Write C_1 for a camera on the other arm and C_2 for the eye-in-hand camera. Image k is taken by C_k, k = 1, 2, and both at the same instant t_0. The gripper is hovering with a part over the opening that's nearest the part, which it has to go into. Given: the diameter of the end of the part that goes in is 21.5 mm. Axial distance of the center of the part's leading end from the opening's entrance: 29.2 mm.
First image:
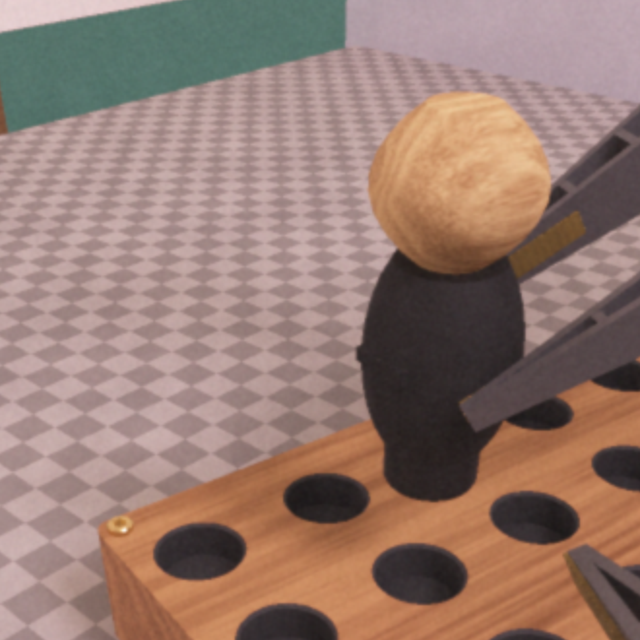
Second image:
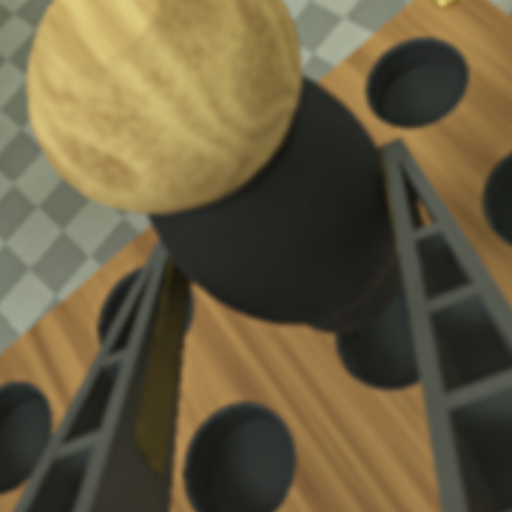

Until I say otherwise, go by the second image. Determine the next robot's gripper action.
It's lined up and straight, so push it straight in.
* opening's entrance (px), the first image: [419, 572]
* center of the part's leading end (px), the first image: [429, 475]
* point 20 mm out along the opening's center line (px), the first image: [426, 507]
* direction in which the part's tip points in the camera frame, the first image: [0.00, 0.77, 0.64]
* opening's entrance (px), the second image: [392, 328]
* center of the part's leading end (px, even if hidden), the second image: [343, 274]
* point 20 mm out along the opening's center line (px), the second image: [360, 293]
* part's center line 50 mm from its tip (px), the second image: [219, 137]
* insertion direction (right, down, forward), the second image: [0.37, 0.51, 0.77]
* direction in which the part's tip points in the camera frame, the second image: [0.37, 0.51, 0.77]
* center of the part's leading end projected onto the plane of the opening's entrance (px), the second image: [392, 328]
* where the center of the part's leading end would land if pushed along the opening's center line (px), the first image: [419, 572]
